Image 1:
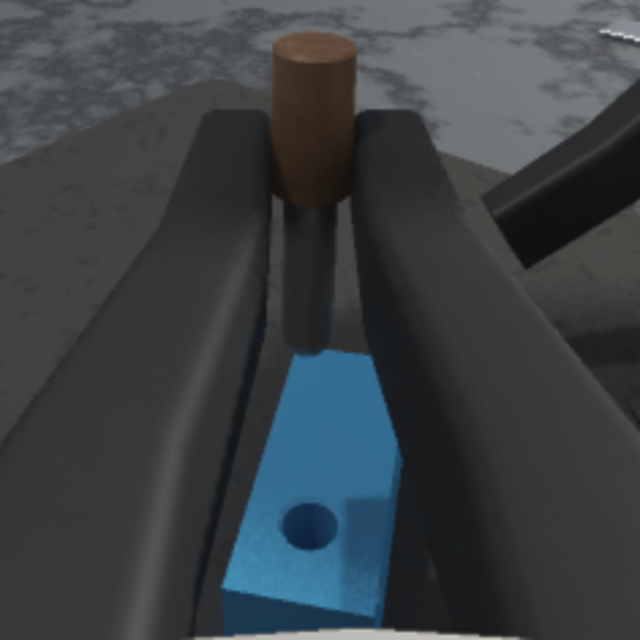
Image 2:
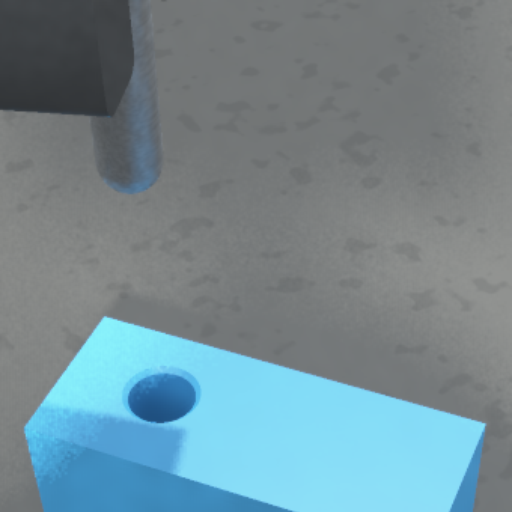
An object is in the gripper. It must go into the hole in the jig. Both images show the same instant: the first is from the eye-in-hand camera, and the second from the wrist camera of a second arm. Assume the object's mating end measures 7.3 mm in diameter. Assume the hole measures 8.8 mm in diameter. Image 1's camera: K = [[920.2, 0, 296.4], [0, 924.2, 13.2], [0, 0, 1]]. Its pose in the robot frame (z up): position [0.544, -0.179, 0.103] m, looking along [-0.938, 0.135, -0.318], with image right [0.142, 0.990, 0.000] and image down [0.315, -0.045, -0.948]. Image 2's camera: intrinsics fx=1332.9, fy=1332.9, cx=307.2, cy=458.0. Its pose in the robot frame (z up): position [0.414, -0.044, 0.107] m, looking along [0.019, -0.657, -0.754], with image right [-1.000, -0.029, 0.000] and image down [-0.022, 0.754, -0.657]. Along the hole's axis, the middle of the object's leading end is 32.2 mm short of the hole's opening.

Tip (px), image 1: (306, 351)
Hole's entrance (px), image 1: (309, 522)
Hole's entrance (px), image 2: (161, 394)
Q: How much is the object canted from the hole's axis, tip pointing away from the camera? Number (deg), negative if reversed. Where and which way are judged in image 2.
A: 1
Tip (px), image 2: (132, 186)
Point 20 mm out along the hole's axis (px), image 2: (147, 275)
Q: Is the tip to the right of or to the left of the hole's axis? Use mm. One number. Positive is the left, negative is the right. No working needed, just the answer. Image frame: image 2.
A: 0.5
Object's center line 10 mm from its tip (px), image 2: (124, 109)
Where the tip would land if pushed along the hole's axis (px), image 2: (157, 390)
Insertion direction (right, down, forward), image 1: [0.00, 0.95, 0.32]
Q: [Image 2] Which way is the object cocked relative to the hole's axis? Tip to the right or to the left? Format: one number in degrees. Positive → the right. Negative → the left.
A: -1
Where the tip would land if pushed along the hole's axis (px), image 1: (306, 526)
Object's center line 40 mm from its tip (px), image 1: (313, 89)
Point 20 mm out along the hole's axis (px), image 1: (310, 417)
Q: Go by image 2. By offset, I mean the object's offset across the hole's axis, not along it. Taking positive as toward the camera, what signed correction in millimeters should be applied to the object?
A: +0.8 mm
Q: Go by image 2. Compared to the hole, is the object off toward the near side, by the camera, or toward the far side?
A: Toward the far side, 0.8 mm.
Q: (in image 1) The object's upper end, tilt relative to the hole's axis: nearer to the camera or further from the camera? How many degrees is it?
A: Further, 1°
